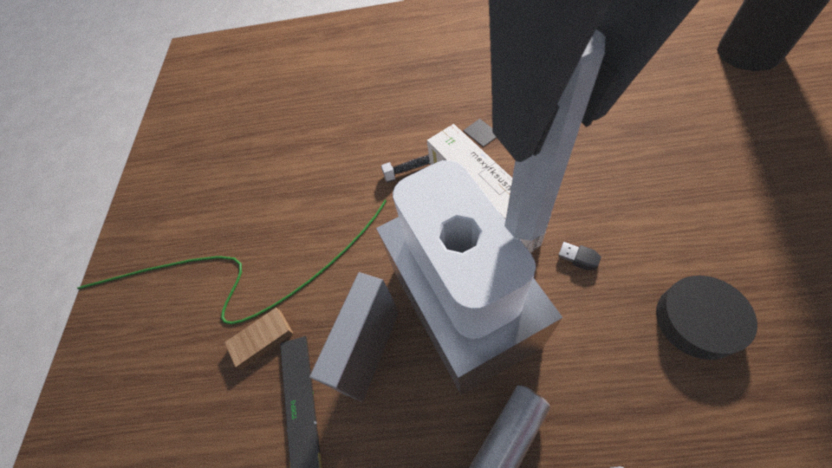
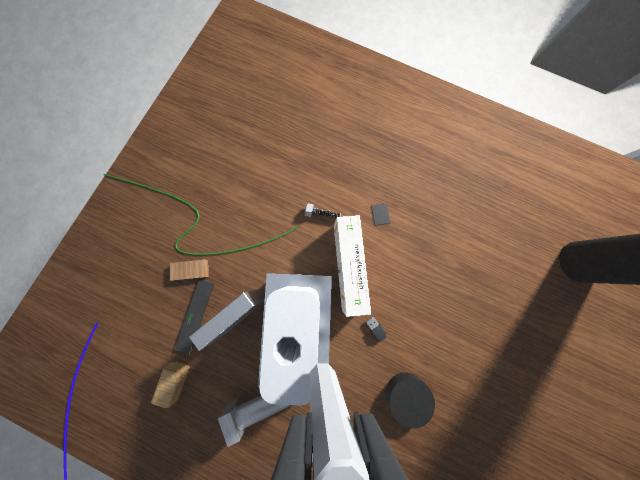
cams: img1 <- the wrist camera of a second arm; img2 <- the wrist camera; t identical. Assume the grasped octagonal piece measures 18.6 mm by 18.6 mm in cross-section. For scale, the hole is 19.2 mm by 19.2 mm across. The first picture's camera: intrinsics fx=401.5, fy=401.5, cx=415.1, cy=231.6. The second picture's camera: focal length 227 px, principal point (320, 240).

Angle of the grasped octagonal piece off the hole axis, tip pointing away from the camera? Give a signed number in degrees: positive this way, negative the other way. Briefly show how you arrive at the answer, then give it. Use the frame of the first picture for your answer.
If it were straight, the grasped octagonal piece would be seen about 31° from end-on
It's seen about 34° from end-on
Its back end leans 34 - 31 = 3° farther from the camera, so its tip points closer to the camera
Answer: -3

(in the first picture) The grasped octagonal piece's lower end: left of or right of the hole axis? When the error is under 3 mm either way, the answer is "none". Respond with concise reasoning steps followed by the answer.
Tip at (525, 224), hole at (459, 233)
Gap along the axis ≈ 6.7 mm
Pushed straight in, it lands at (523, 231)
Its miss has a component of 63.4 px right
Scale that way ≈ 2.06 px/mm
Offset = 63.4 / 2.06 = 30.8 mm
Answer: right

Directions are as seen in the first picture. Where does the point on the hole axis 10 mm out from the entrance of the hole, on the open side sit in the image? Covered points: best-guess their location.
(458, 223)

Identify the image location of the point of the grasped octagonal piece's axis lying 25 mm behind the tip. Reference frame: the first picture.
(532, 191)

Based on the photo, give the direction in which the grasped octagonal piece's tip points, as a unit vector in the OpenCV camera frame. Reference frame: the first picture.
[0.10, 0.53, 0.84]

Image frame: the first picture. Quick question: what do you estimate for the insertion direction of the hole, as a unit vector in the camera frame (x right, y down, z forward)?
[0.12, 0.49, 0.86]

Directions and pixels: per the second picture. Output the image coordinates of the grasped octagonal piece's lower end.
(322, 376)

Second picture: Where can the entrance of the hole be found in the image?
(287, 350)

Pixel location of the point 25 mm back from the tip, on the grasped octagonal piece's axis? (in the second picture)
(325, 393)

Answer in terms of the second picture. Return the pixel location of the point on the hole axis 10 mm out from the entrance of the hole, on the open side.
(285, 355)

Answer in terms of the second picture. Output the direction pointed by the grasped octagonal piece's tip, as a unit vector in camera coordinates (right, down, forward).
[-0.06, 0.18, 0.98]

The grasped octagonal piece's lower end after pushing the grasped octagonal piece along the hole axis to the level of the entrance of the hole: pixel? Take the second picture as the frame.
(322, 372)

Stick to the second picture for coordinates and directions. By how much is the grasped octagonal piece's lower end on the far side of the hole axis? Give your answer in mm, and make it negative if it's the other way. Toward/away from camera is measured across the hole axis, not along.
12.1
